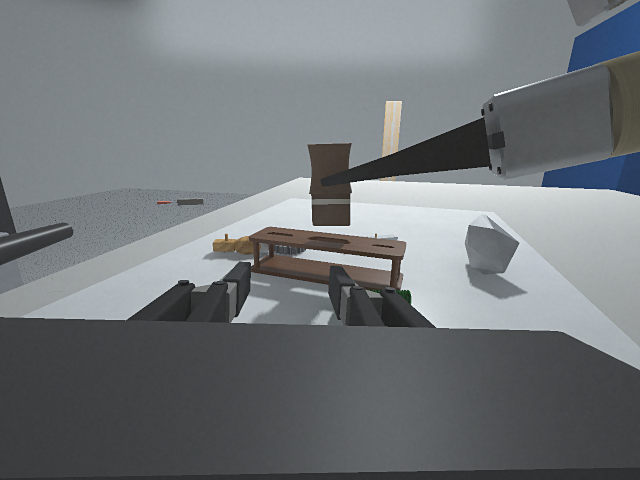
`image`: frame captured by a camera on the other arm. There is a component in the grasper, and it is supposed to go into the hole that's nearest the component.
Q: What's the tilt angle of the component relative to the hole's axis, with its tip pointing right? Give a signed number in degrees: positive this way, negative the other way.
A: +2
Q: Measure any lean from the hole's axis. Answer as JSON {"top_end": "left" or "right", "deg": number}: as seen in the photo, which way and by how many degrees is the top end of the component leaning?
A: {"top_end": "left", "deg": 2}
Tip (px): [331, 225]
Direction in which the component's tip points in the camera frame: [0.03, 0.95, 0.30]
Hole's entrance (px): [329, 239]
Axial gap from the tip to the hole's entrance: 11.3 mm
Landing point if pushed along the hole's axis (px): [331, 237]
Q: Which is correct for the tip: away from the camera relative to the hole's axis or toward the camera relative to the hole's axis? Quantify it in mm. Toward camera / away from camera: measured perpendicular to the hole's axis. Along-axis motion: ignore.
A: Unclear from this view: probably between 5.0 mm toward and 7.0 mm away. A closer look or another angle would help.
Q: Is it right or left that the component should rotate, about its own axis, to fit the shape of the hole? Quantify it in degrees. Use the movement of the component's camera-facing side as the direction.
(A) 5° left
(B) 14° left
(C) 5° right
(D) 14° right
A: B
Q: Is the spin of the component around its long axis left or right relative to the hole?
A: Right
